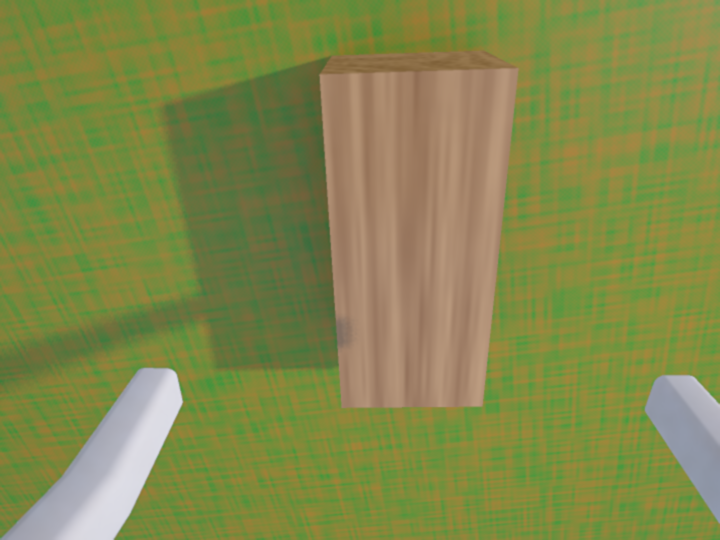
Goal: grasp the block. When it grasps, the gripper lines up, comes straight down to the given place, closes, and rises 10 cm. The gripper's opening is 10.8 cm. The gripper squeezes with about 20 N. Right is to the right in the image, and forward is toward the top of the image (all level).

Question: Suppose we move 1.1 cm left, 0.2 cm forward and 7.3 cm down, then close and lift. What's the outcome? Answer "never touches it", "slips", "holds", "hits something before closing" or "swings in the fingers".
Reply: holds

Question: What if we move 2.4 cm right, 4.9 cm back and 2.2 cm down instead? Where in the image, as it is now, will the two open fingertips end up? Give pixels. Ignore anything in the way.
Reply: [304, 462] and [653, 468]

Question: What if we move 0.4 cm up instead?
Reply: [173, 403] and [658, 410]

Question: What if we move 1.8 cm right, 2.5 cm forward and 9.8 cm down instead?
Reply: [302, 160] and [591, 161]
